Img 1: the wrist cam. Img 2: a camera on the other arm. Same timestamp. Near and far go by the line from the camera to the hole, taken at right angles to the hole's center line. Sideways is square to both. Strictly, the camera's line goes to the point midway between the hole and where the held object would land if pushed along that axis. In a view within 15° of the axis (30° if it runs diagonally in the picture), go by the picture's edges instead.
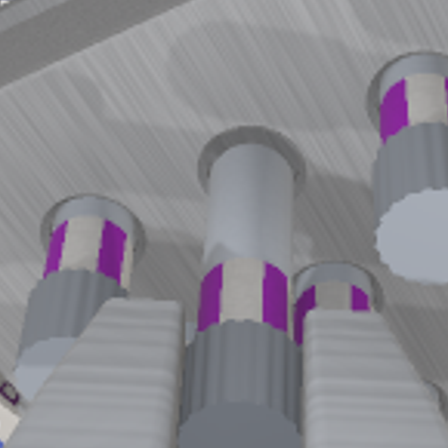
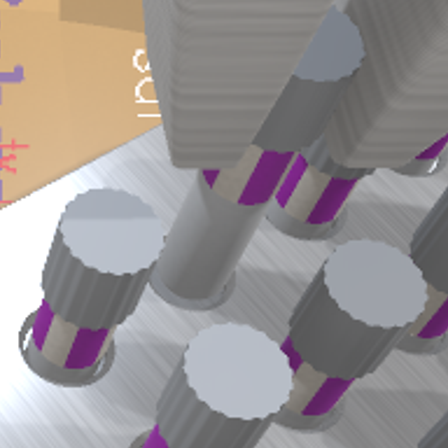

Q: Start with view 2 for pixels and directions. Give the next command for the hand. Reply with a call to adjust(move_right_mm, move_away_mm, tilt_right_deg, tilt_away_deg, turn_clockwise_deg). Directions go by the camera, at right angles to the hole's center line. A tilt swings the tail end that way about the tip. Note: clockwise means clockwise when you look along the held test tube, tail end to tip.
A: adjust(-0.1, 0.2, 0, 0, 0)
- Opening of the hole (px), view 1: (252, 172)
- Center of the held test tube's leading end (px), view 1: (251, 175)
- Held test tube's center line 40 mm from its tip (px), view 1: (239, 444)
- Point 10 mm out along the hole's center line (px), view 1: (249, 229)
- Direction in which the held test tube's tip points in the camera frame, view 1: [-0.02, -0.72, 0.69]
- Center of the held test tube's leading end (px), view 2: (190, 272)
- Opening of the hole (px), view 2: (189, 271)
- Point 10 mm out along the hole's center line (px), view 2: (214, 222)
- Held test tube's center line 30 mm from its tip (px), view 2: (273, 108)
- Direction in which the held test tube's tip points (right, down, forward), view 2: [-0.11, 0.48, 0.87]
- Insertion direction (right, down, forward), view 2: [-0.11, 0.48, 0.87]
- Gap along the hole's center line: 0.2 mm
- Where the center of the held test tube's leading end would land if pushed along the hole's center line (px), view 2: (190, 273)
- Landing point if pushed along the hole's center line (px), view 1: (251, 174)
